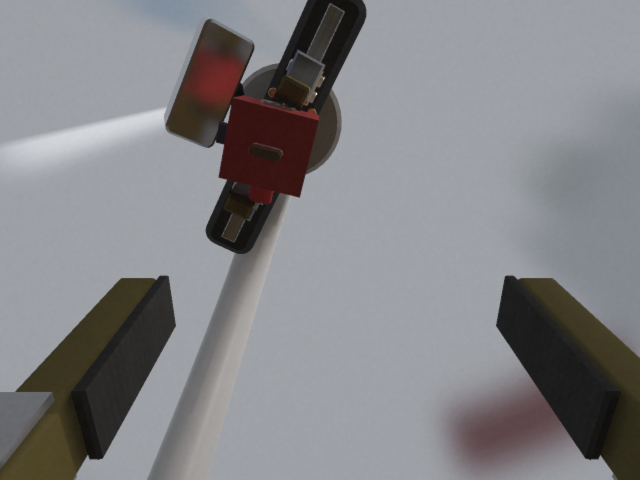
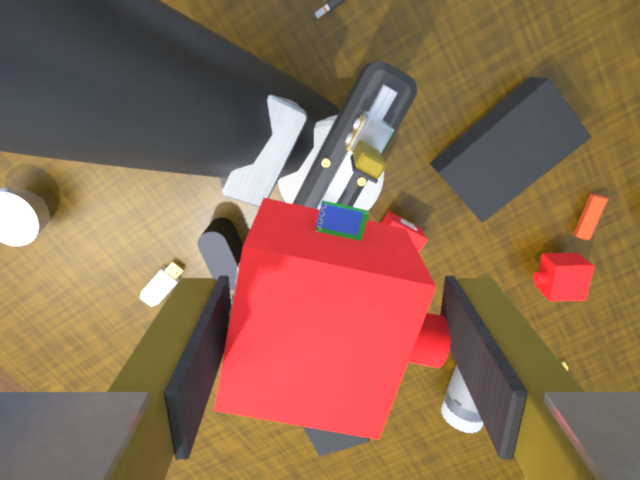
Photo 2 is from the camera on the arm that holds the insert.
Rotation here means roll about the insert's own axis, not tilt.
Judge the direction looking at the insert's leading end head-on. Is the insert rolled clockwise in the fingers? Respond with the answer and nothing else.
No
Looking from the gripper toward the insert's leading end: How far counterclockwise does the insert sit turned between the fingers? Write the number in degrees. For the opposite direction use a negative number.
-13
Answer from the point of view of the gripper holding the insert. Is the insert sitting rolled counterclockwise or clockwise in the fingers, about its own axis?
Clockwise
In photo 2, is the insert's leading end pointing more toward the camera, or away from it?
Away
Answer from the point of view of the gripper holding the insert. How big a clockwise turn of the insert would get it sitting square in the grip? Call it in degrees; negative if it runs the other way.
-13
